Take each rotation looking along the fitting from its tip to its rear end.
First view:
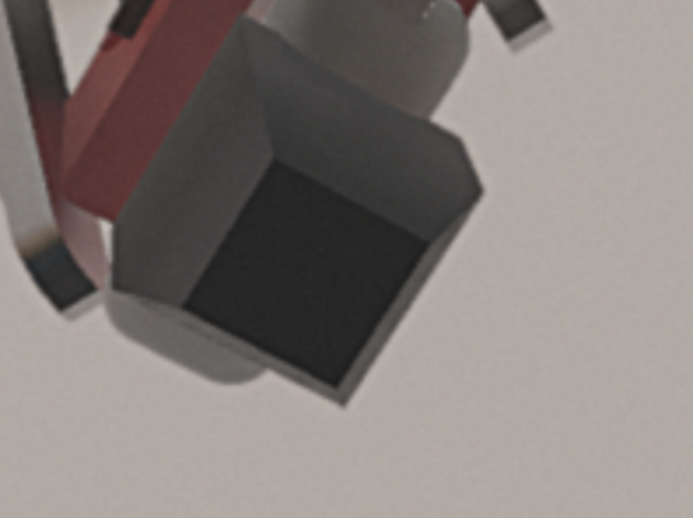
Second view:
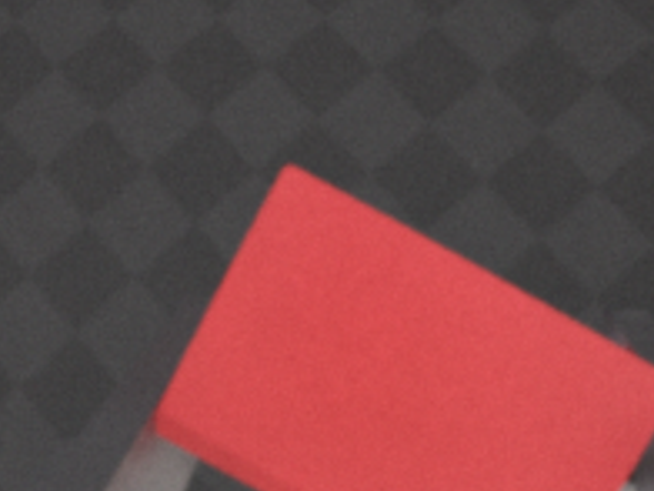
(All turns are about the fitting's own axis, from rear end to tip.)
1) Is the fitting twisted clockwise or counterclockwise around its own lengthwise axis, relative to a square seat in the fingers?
Counterclockwise
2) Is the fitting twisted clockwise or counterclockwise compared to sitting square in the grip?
Counterclockwise
